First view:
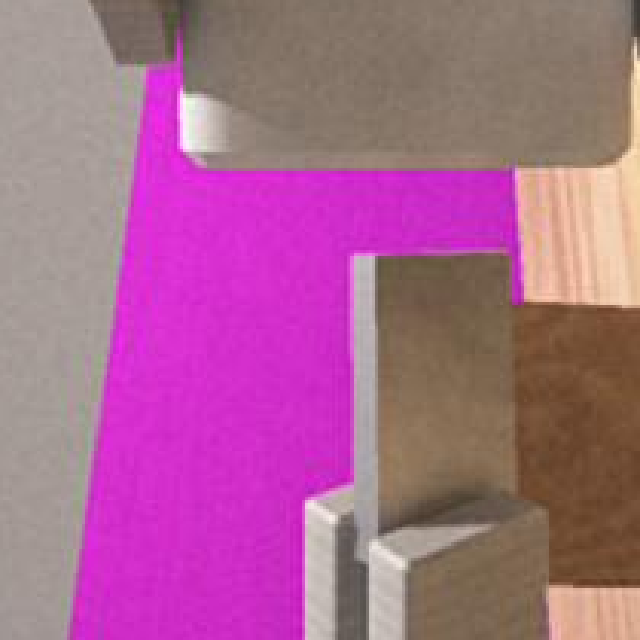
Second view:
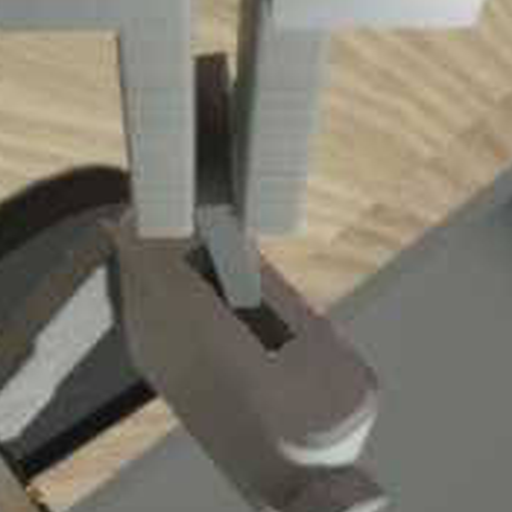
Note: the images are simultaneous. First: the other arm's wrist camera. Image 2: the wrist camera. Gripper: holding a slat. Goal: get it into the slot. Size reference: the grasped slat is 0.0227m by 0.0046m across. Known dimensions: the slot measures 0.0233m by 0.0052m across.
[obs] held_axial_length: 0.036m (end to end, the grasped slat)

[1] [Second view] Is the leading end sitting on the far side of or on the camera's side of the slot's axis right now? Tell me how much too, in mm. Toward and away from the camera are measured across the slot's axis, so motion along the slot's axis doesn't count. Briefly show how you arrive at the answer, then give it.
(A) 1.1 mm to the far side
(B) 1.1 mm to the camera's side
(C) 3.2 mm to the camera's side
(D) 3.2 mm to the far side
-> The second view: leading end at (243, 240), slot at (238, 294)
The first view: leading end at (433, 252), slot at (416, 158)
Let g be the gap along the axis, d the offset away from the second view's camera, and s the offset to the right in the second view
s ≈ 0.0 mm
In the second view it looks 8.7 mm out along the axis: 0.47 g + 0.88 d = 8.7
In the first view it looks 12.0 mm out along the axis: 0.99 g - 0.1 d - 0.09 s = 12.0
Solving: g = 12.4 mm, d = 3.2 mm
Answer: D
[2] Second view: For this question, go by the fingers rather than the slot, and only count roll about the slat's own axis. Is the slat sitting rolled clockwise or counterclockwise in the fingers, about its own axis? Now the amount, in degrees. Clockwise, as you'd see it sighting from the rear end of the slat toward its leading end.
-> Counterclockwise, 1°
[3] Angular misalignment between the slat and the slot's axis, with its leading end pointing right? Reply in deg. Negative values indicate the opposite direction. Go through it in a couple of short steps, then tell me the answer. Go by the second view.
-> Leading end at (243, 240)
30 mm back along its center line: (216, 148)
If it were straight, that would be at (253, 124)
The difference has a component of 34.6 px left
At about 7.61 px/mm, that's 34.6 / 7.61 = 4.5 mm
Its rear end leans asin(4.5 / 30) = 9° that way, so its leading end points right
Answer: 9
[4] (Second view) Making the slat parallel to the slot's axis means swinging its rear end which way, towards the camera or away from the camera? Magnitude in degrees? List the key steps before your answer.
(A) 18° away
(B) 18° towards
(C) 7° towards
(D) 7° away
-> Leading end at (243, 240)
30 mm back along its center line: (216, 148)
If it were straight, that would be at (253, 124)
The difference has a component of 23.4 px towards the camera
At about 6.08 px/mm, that's 23.4 / 6.08 = 3.8 mm
Its rear end leans asin(3.8 / 30) = 7° that way, so its leading end points away from the camera
Answer: D
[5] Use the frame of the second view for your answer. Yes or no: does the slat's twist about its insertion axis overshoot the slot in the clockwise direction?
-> Yes
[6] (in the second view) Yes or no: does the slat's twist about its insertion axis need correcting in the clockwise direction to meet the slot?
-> No
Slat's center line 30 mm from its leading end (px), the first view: (438, 498)
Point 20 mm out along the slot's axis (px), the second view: (243, 232)
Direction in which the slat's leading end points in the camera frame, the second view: [0.21, 0.42, 0.89]
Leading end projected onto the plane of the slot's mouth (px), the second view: (240, 277)
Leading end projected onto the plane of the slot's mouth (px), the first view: (433, 156)
